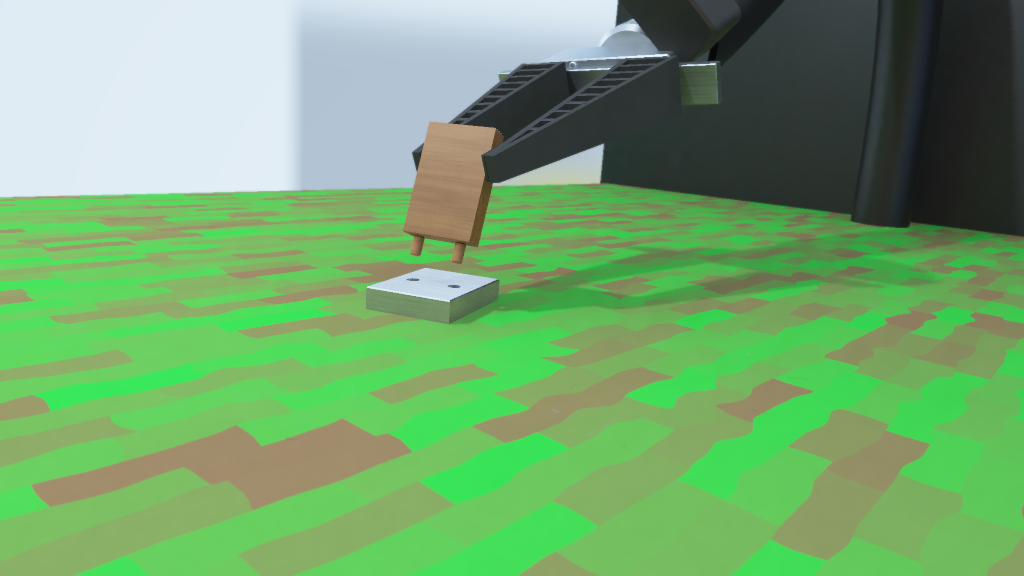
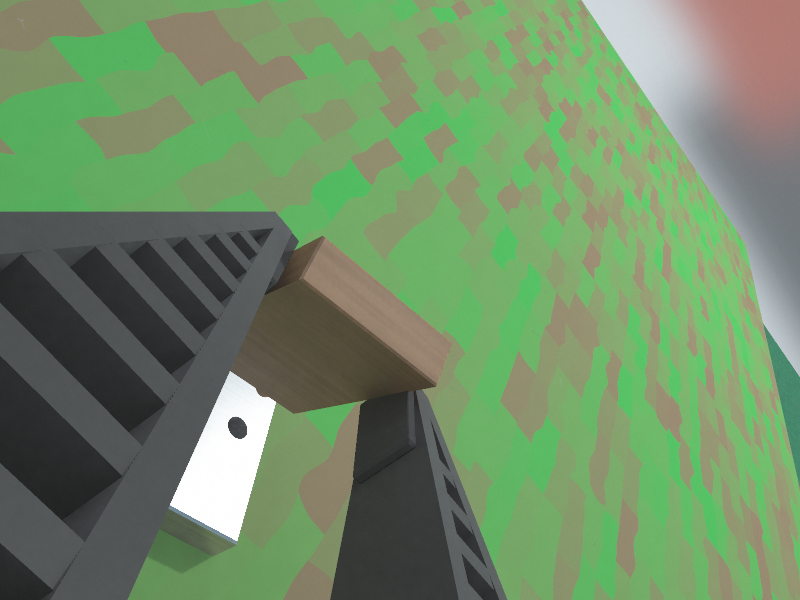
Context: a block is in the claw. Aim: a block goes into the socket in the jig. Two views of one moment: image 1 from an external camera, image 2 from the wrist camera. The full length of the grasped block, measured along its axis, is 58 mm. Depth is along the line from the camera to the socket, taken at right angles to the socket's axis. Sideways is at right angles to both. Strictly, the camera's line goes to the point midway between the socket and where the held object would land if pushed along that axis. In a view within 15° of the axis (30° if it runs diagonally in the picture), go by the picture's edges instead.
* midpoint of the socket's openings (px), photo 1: (433, 283)
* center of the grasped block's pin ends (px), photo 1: (435, 259)
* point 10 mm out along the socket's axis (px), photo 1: (434, 260)
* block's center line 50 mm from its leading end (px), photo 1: (462, 146)
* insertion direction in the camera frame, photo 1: [-0.07, 0.97, 0.23]
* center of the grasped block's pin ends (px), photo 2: (229, 364)
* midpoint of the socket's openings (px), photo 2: (204, 406)
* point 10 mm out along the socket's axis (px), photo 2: (229, 390)
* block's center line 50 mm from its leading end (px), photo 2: (355, 322)
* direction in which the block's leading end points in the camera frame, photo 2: [-0.63, 0.22, 0.75]
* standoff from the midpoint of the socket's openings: 11.6 mm
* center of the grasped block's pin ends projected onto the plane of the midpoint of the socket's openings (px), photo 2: (200, 384)
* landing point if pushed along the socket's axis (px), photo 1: (434, 285)
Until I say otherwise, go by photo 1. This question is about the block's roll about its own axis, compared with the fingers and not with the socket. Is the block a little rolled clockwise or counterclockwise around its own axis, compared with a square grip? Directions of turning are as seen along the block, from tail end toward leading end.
counterclockwise
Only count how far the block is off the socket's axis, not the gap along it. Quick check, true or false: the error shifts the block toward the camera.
True
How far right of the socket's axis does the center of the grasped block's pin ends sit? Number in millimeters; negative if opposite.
0.4
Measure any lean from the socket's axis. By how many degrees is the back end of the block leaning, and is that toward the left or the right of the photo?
11°, toward the right.
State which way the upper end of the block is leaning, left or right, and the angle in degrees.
Right, 11 degrees
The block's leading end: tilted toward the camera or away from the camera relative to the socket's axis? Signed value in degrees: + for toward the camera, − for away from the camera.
17
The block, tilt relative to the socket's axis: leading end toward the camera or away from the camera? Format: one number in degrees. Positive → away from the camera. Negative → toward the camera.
-17
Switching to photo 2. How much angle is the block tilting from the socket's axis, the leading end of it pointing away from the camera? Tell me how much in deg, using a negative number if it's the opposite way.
19
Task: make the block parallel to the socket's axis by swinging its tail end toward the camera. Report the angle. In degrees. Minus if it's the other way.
-19
